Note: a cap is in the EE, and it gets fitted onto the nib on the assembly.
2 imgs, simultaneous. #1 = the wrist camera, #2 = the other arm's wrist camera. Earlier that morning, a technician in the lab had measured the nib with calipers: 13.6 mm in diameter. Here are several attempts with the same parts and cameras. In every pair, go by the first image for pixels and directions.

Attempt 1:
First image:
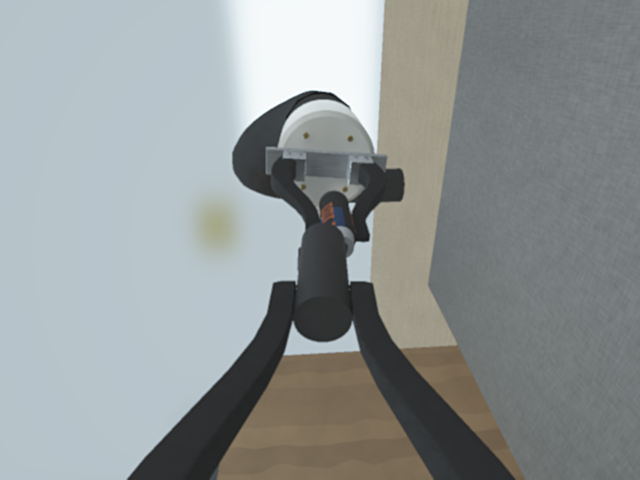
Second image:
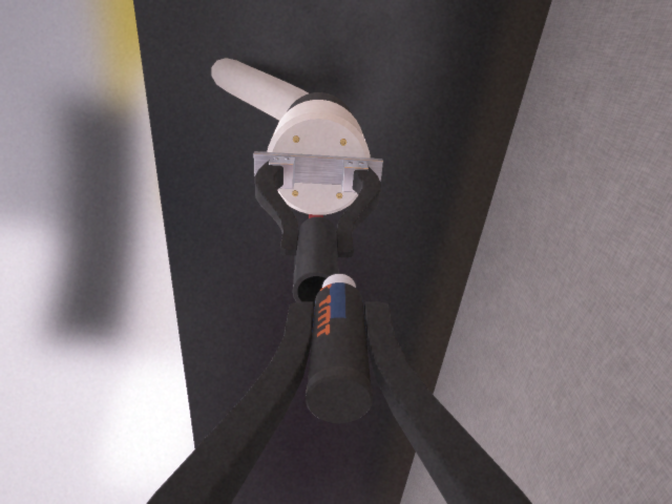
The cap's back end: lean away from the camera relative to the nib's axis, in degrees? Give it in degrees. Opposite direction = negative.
0.9

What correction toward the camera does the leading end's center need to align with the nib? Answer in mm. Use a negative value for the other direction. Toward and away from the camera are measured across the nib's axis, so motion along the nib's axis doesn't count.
-8

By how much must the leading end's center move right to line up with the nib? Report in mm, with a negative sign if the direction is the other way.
7

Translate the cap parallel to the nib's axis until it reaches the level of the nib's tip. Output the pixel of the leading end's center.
[323, 240]

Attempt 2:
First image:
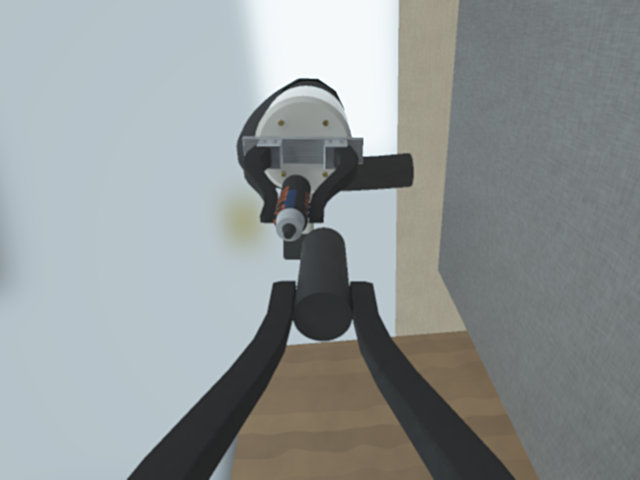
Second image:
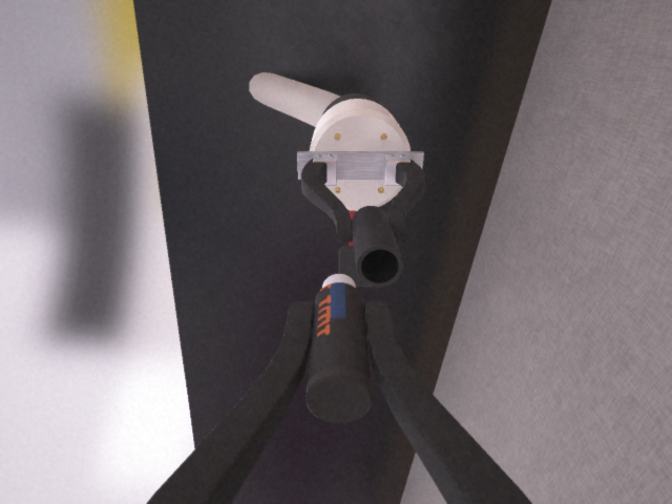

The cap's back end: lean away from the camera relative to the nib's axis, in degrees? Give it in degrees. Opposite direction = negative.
-3.8

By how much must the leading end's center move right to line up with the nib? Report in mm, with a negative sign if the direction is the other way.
-16

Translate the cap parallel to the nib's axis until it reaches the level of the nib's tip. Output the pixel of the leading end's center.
[323, 238]

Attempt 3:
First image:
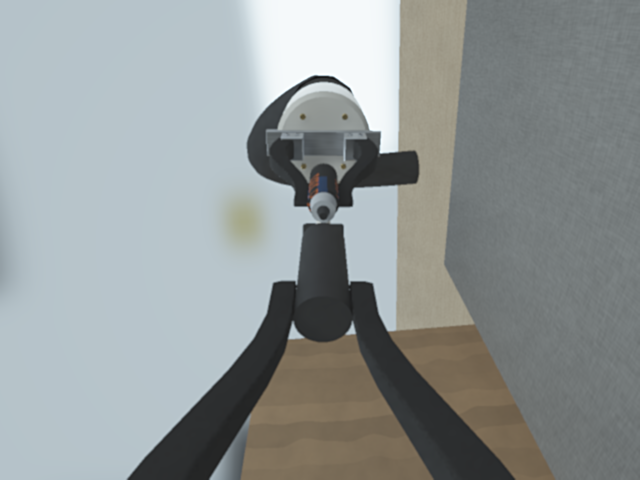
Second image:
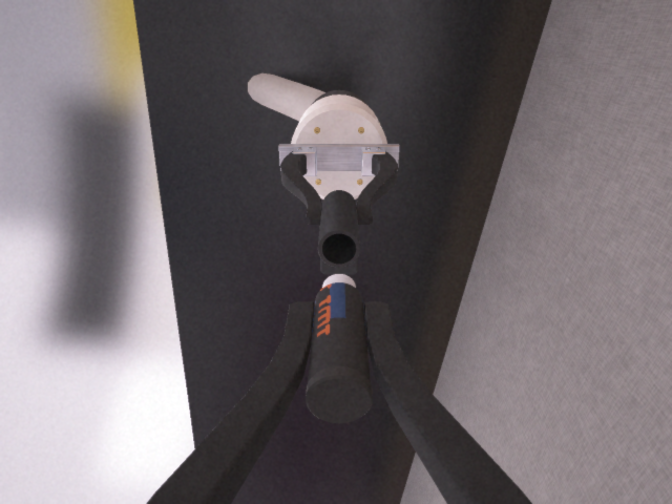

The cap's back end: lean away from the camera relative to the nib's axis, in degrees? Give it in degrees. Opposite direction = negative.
0.0

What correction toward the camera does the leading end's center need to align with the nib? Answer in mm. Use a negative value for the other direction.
0

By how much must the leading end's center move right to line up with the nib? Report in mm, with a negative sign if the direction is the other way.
0

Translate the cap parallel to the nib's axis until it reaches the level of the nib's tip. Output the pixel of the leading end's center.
[323, 216]

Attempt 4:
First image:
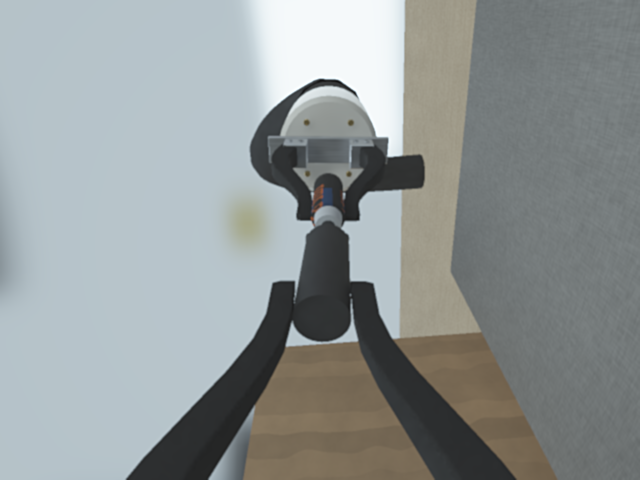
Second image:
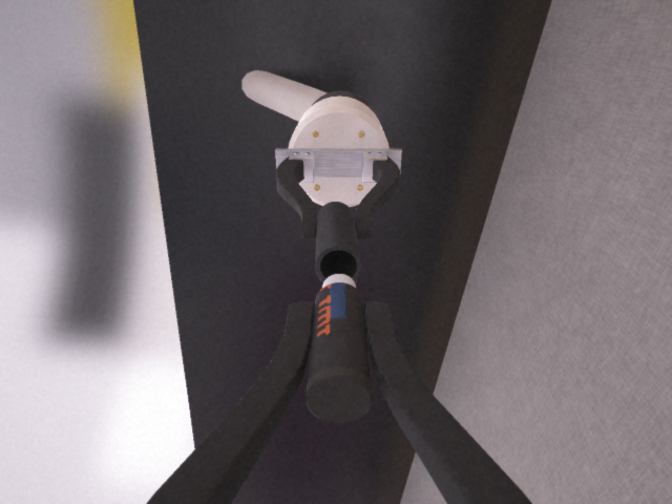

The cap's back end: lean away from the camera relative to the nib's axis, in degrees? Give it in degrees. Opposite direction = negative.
-0.9

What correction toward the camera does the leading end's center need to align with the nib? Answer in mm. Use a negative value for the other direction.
0

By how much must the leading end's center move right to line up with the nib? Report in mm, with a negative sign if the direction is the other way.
0

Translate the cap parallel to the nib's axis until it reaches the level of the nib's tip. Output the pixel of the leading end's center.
[327, 233]
